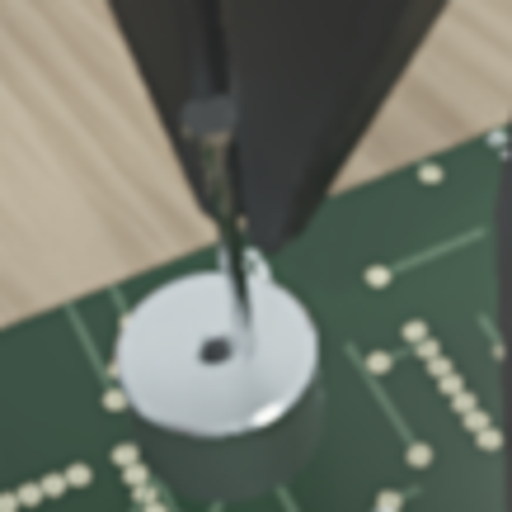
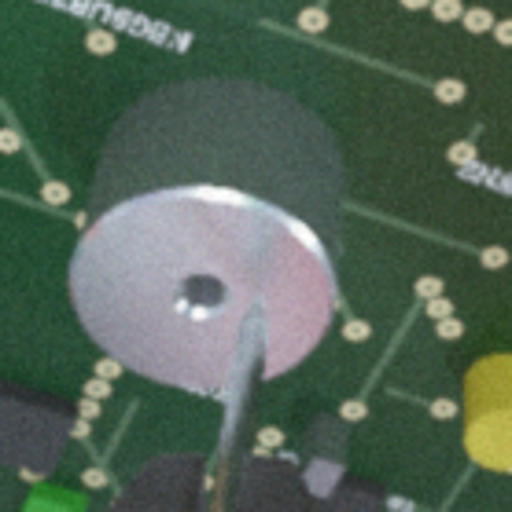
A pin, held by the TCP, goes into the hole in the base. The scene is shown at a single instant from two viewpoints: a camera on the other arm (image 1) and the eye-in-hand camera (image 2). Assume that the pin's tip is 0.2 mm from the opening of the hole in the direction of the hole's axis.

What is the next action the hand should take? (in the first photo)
Shift the pin 2.8 mm left and 2.6 mm to the far side. Then push it straight in.
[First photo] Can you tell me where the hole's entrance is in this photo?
[214, 348]
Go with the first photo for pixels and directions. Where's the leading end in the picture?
[250, 365]
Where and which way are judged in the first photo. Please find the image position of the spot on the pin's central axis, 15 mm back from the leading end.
[231, 248]
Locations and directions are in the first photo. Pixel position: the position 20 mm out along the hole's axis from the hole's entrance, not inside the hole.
[187, 190]
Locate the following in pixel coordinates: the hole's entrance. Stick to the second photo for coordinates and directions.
[202, 296]
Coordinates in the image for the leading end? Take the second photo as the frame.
[259, 293]
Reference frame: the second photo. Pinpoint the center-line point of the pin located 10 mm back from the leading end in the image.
[239, 426]
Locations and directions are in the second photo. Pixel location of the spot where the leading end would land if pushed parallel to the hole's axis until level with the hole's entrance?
[259, 291]
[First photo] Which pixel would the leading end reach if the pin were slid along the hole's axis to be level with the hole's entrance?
[250, 366]
